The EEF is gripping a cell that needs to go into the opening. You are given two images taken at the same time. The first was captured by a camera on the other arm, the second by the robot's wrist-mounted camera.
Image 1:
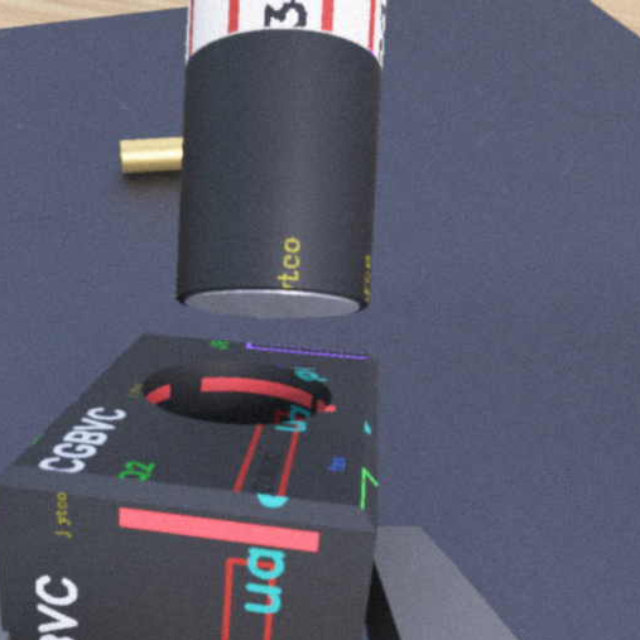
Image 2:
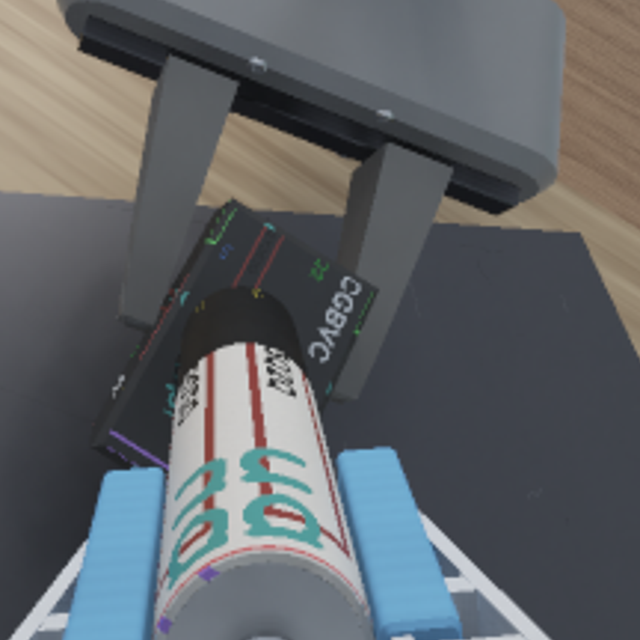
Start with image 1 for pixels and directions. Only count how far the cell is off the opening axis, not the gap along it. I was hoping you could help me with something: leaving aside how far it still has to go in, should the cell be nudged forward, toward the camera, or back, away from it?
back
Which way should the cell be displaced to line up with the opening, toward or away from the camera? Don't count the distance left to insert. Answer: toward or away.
away
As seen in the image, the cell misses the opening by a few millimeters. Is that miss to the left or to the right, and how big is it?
To the right, 3.4 mm
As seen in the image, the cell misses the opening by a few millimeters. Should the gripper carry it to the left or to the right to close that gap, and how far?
To the left, 3.4 mm
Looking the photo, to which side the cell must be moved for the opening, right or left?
Left
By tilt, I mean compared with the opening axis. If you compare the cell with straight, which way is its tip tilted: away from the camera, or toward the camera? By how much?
Toward the camera, 21.4 degrees
